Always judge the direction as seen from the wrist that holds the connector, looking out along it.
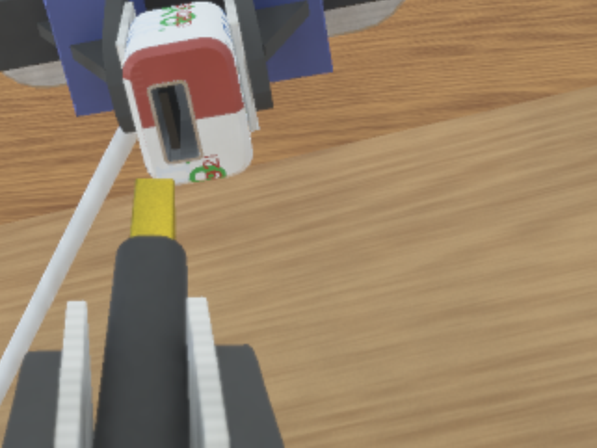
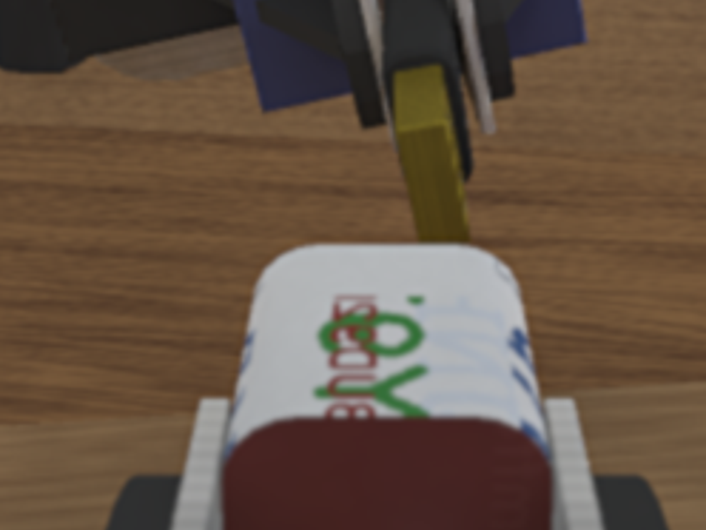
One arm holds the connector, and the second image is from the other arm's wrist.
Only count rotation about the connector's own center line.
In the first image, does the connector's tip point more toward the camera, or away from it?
away
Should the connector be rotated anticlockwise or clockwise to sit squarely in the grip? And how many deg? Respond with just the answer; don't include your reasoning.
clockwise, 0.1 deg
